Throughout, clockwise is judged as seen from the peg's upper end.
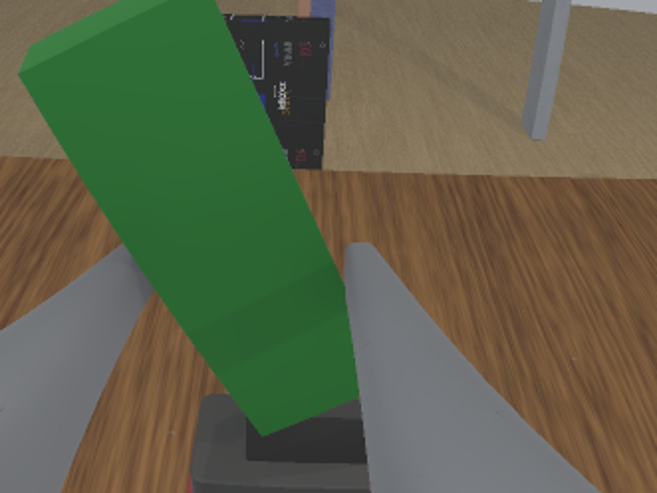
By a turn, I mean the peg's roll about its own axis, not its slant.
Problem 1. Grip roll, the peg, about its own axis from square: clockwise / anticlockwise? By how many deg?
14° anticlockwise

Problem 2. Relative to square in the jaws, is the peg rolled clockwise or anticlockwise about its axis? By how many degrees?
14° anticlockwise
